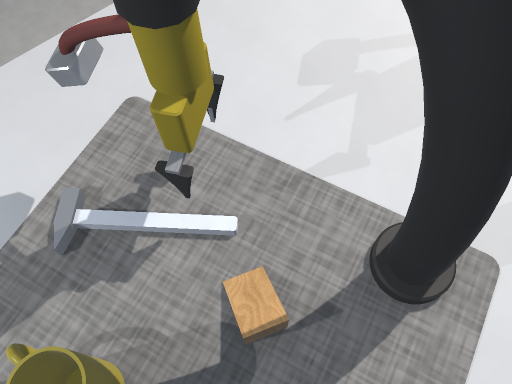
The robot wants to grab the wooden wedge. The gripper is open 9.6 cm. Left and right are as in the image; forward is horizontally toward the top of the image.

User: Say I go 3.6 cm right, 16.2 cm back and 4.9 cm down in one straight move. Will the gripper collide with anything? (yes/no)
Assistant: no
